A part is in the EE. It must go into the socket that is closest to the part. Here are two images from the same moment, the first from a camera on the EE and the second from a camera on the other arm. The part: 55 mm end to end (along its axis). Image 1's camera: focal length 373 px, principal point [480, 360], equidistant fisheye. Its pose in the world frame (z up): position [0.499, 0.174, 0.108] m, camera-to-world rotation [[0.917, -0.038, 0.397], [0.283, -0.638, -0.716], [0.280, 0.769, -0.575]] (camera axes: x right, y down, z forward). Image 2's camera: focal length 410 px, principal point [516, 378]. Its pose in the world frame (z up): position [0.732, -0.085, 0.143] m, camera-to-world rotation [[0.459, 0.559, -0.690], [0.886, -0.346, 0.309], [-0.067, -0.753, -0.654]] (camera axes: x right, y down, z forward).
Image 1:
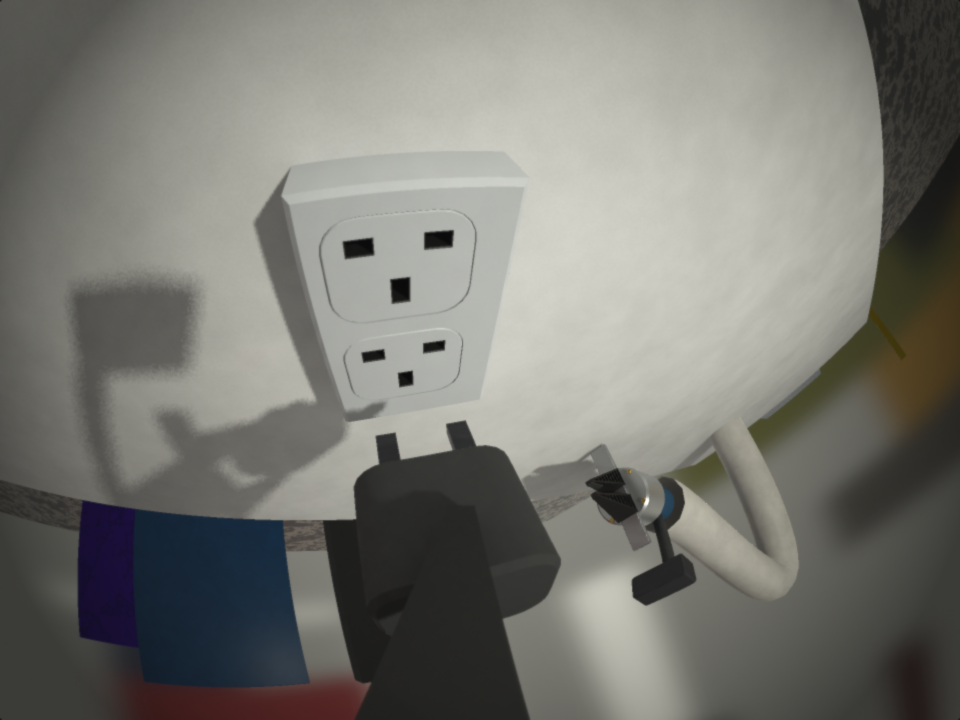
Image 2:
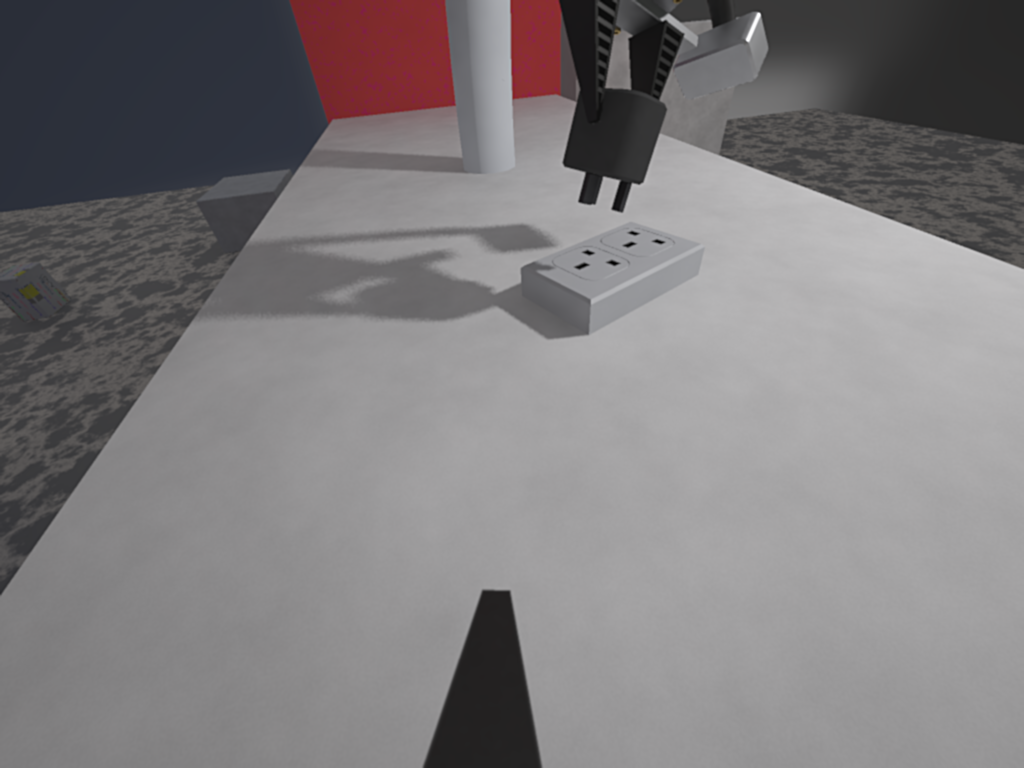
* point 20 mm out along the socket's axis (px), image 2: [591, 231]
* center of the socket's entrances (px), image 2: [590, 262]
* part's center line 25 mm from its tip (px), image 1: [440, 513]
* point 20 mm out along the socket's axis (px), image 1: [414, 412]
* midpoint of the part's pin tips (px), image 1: [423, 453]
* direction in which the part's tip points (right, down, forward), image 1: [-0.29, -0.50, 0.81]
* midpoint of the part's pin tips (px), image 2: [592, 205]
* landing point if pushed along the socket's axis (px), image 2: [589, 262]

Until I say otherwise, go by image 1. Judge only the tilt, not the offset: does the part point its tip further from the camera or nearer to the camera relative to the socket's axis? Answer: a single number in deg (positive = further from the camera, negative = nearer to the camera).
21

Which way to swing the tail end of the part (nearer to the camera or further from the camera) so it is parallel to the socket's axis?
further
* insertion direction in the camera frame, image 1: [-0.28, -0.77, 0.57]

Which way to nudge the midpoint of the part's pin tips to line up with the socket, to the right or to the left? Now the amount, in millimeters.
right, 0.1 mm
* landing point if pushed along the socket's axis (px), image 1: [404, 367]
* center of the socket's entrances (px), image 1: [405, 367]
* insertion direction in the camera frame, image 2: [0.07, 0.75, 0.65]
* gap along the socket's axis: 35.6 mm
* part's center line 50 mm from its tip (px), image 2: [620, 107]

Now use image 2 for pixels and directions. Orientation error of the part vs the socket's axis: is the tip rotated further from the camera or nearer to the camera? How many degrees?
nearer, 16°

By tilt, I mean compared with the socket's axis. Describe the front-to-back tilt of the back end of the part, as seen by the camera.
Leaning away from the camera
